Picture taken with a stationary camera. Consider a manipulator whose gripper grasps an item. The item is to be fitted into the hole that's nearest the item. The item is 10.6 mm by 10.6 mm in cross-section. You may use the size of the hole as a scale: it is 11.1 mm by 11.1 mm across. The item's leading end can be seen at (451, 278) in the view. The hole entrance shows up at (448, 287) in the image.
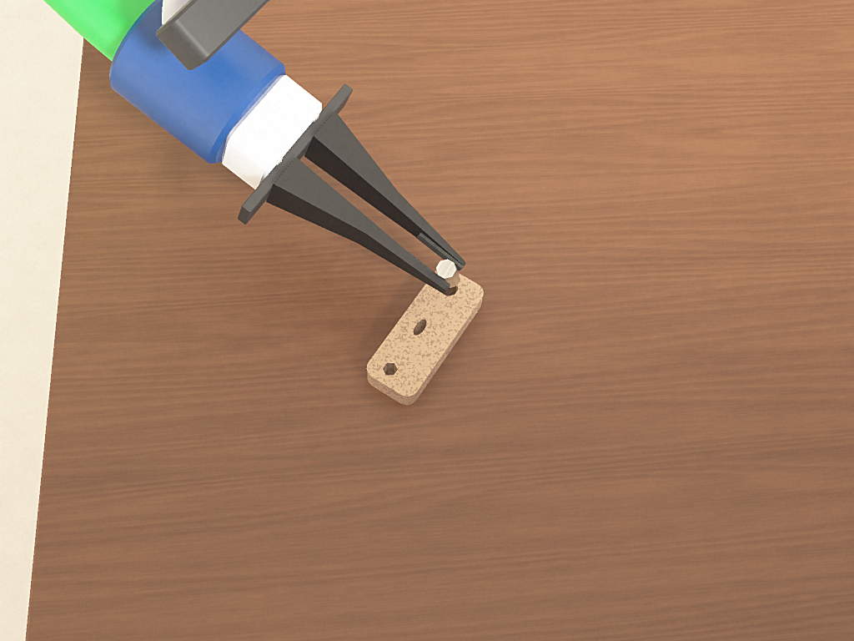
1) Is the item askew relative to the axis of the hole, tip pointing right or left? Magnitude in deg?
Right, 8°
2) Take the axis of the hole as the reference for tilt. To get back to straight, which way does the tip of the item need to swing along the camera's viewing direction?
Toward the camera
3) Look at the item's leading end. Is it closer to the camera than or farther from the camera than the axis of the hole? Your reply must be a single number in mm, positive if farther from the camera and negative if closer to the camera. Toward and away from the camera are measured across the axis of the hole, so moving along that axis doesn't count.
-0.3
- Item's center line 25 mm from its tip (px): (446, 269)
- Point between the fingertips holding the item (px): (454, 278)
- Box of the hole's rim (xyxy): [439, 279, 458, 295]
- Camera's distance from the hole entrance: 55.1 cm
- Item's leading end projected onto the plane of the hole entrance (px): (449, 288)
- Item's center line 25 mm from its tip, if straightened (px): (454, 257)
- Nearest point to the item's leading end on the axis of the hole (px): (449, 278)
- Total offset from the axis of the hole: 0.8 mm
